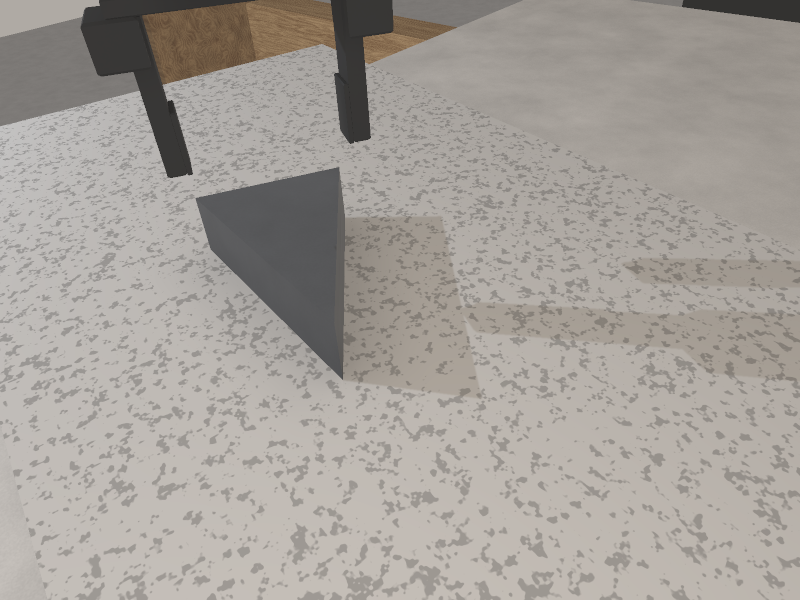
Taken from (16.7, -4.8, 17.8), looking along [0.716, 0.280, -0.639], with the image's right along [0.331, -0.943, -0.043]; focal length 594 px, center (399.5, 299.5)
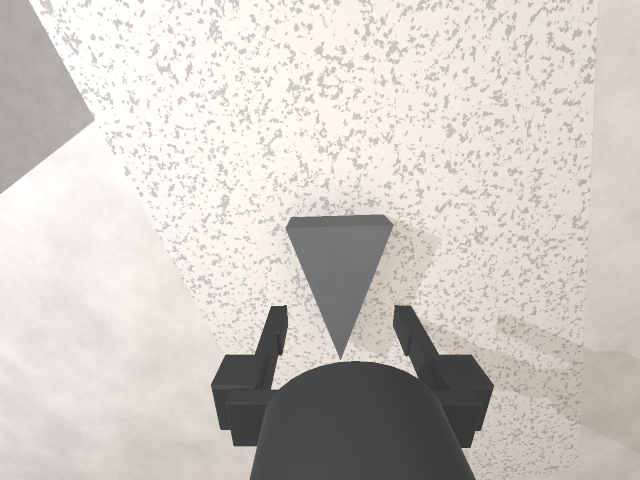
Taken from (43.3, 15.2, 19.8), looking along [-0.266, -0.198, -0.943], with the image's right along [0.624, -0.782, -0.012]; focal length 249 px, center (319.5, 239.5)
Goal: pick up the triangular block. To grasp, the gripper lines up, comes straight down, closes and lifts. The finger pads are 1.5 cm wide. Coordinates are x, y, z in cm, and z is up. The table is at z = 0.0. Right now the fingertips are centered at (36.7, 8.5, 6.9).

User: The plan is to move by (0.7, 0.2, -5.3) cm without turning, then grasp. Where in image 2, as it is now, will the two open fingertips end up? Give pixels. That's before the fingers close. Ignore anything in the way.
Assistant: (299, 267) and (379, 267)

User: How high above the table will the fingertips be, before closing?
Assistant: 1.6 cm

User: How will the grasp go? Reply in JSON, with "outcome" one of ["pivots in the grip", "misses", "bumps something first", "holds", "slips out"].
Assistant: {"outcome": "holds"}

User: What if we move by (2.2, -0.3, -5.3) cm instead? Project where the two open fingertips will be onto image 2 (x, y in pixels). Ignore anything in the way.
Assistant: (316, 258) and (398, 258)

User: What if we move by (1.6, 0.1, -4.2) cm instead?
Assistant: (306, 267) and (392, 266)
